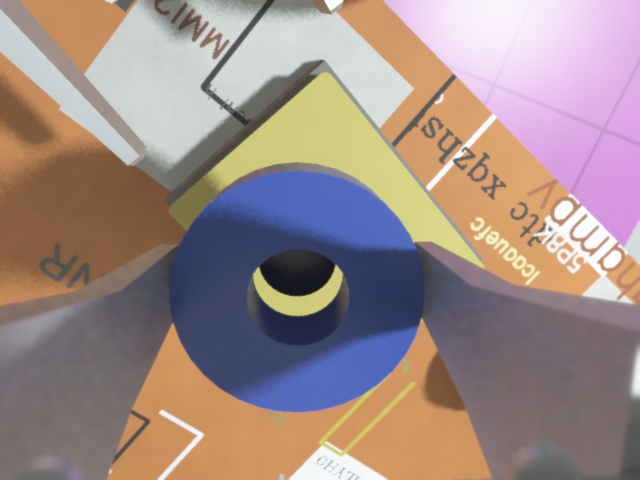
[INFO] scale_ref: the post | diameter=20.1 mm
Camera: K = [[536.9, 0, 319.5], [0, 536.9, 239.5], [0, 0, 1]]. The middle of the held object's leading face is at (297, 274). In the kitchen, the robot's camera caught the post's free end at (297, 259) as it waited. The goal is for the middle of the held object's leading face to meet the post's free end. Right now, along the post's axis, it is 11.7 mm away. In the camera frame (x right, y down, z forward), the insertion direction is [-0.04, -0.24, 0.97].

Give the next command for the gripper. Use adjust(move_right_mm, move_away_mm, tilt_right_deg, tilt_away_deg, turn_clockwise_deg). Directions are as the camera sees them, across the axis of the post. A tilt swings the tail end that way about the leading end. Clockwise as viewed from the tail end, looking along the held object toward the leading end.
adjust(-0.2, -0.1, 0, 0, 0)
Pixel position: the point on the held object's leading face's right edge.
(408, 274)
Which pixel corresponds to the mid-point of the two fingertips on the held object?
(297, 270)
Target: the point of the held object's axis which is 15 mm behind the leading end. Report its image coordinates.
(298, 295)
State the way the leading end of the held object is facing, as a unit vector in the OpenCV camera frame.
[-0.04, -0.24, 0.97]
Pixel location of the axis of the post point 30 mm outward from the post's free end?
(296, 300)
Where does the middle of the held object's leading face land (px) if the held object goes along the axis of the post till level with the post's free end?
(298, 260)
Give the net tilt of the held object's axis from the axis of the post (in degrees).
0.3 deg
